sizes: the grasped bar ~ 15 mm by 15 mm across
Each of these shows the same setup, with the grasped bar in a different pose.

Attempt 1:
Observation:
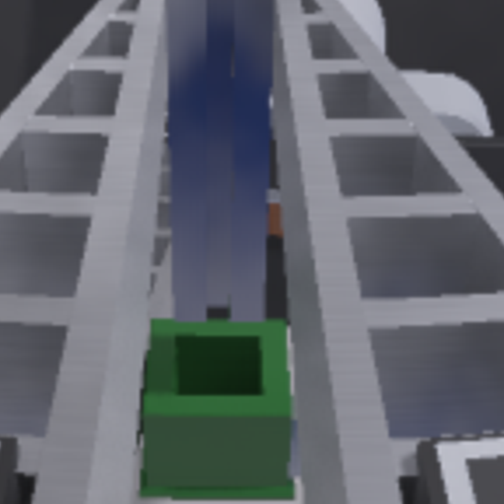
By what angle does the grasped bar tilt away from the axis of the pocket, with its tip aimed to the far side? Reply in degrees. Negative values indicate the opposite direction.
0

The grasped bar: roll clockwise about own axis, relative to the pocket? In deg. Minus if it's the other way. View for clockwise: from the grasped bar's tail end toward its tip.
0

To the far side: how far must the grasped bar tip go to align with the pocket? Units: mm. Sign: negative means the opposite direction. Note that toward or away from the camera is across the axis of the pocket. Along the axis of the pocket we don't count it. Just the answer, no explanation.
0.0

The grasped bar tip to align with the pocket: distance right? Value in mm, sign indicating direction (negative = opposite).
0.0

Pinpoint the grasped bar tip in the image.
(218, 293)

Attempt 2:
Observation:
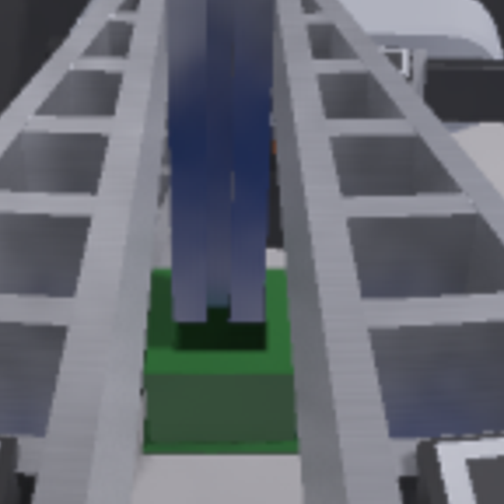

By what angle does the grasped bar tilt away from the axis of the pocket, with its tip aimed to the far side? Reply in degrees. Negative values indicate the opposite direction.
-6

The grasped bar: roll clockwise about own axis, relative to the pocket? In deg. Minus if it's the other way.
0

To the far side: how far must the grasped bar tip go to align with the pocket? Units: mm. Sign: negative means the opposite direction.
-0.2

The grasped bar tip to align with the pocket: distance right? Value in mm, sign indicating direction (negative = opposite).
+0.4

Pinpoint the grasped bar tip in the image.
(218, 293)

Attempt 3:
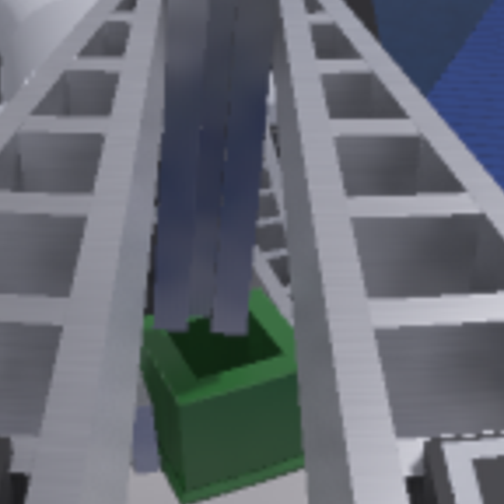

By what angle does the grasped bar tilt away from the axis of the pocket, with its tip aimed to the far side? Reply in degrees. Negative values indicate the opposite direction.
+1

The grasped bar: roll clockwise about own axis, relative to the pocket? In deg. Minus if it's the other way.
+23

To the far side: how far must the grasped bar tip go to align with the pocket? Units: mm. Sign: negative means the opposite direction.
+1.5

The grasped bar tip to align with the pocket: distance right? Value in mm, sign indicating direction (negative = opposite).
+3.5

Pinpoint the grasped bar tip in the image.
(200, 305)

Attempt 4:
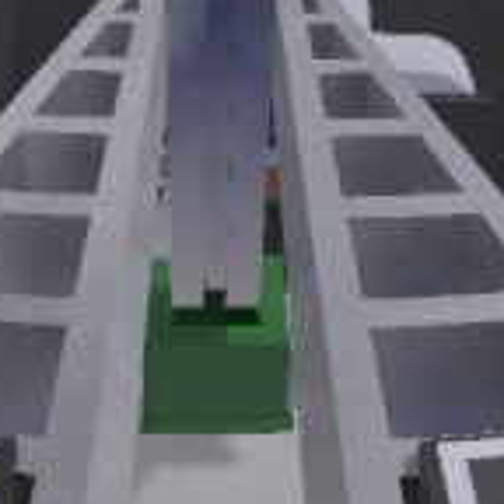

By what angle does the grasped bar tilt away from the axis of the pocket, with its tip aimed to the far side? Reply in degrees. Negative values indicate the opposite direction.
+6

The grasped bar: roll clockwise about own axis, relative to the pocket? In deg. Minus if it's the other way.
+1

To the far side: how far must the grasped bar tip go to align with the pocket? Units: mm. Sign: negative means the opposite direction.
+5.4

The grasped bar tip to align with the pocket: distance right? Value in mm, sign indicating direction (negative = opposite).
+0.3

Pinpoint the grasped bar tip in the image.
(215, 276)

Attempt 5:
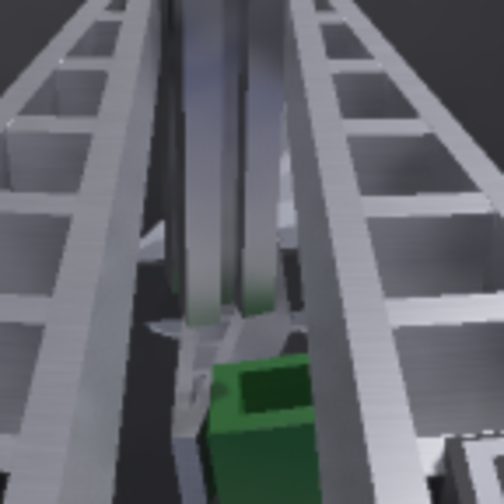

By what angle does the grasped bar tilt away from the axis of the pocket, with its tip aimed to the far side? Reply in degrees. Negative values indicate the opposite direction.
+18

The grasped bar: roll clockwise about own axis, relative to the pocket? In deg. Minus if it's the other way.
-17

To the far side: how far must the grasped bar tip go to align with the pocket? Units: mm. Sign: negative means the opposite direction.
-5.6

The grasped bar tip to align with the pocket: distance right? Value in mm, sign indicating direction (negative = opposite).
+8.7

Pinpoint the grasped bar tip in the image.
(218, 293)

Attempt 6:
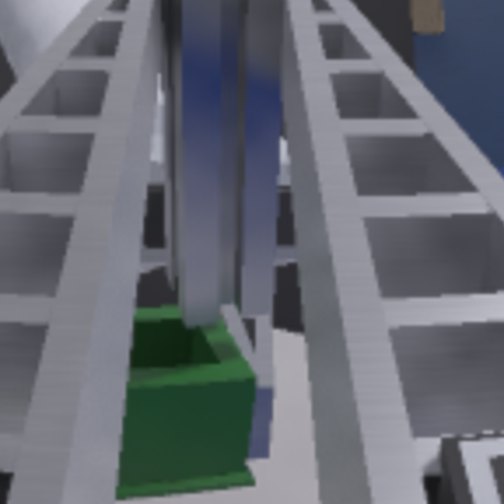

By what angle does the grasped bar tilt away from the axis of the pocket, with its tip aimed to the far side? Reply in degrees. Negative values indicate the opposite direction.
+13

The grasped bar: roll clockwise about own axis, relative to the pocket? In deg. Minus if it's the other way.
+1

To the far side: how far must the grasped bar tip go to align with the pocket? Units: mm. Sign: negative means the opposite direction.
-4.0

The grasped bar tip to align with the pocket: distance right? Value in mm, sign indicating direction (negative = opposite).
-8.8

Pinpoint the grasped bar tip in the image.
(218, 293)

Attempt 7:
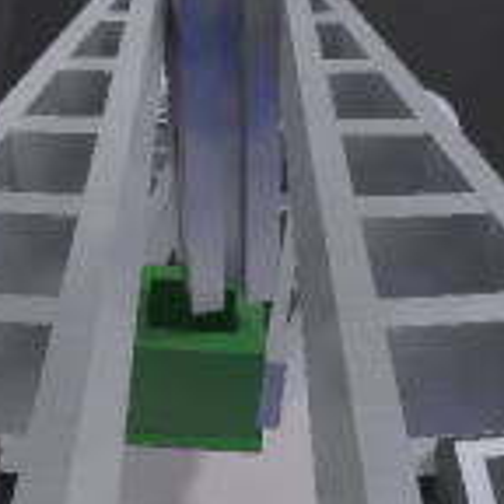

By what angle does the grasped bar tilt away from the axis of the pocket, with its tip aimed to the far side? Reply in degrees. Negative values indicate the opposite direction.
+11

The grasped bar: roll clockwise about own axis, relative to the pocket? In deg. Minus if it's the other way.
-13

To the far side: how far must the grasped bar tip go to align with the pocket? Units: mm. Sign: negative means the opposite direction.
+0.5

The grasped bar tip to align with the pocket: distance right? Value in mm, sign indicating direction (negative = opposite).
-5.5

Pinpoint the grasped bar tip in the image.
(225, 277)
